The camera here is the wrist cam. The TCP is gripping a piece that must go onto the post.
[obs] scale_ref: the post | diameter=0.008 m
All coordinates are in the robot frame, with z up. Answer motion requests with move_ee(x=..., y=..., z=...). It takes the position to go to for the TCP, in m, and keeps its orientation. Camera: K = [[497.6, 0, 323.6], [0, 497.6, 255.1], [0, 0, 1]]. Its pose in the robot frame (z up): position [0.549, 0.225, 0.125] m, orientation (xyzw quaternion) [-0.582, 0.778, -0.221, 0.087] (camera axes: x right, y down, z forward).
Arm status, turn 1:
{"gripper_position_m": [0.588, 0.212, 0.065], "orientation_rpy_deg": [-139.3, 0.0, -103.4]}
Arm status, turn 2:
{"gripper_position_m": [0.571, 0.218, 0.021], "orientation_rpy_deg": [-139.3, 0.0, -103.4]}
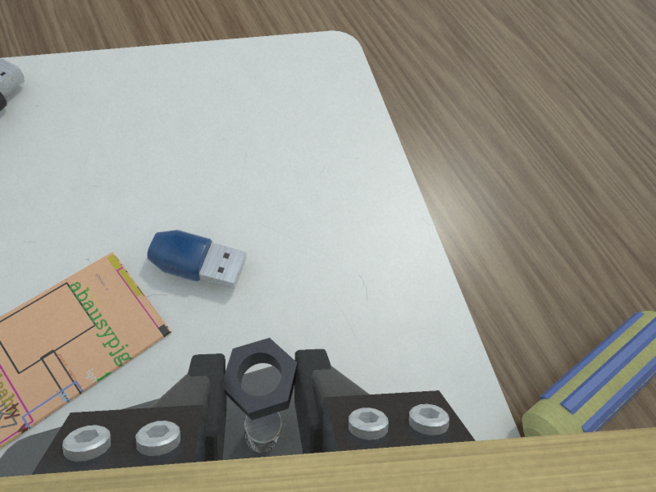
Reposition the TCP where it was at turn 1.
move_ee(x=0.588, y=0.212, z=0.065)

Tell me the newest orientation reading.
[-139.3, 0.0, -103.4]

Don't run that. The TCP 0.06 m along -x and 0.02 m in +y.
move_ee(x=0.511, y=0.238, z=0.021)

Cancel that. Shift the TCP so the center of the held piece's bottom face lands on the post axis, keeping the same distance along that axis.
move_ee(x=0.565, y=0.219, z=0.021)
